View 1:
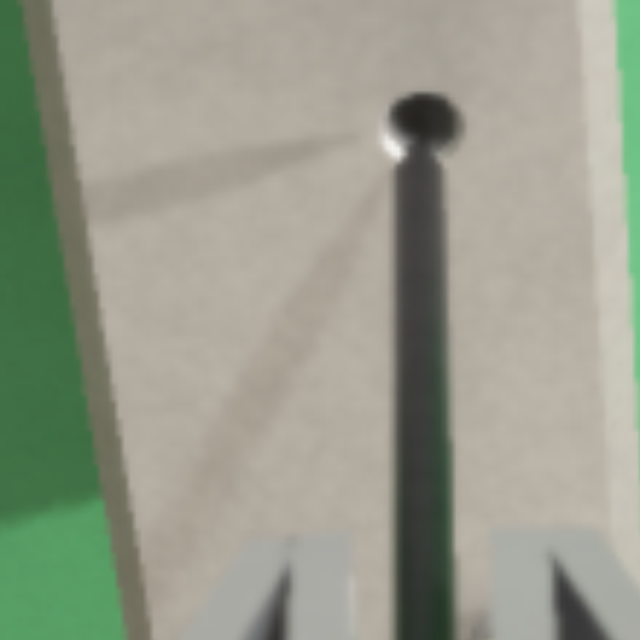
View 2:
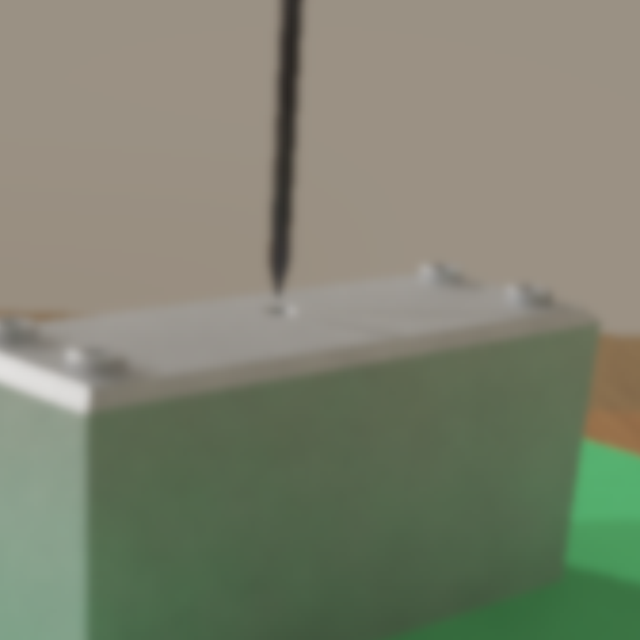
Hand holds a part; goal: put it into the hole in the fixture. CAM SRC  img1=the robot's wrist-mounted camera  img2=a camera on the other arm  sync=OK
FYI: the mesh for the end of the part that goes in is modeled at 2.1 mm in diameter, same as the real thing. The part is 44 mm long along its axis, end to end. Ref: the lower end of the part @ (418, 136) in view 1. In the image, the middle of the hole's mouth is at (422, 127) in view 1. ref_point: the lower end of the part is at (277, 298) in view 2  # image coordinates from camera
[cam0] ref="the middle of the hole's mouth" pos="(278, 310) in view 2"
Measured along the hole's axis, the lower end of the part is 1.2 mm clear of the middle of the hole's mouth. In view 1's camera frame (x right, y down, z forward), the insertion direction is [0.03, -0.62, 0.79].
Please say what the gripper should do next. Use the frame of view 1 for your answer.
It's lined up and straight, so guide it straight in.

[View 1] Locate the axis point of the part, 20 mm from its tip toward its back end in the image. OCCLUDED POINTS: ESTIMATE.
(422, 432)

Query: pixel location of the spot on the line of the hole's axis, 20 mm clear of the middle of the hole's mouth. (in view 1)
(425, 425)

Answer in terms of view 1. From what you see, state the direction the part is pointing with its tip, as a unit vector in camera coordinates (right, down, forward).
[0.03, -0.61, 0.79]

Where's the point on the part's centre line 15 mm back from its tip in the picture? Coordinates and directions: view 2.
(285, 128)

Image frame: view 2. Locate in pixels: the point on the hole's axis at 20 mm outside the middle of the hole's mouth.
(291, 82)

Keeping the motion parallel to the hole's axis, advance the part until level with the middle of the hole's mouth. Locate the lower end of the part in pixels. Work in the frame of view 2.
(277, 311)

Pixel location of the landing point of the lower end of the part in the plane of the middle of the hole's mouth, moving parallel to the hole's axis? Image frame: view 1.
(417, 120)

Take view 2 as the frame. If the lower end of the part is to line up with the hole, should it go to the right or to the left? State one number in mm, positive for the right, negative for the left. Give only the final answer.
0.1

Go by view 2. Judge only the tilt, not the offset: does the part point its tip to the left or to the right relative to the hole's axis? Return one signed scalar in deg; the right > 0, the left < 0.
1
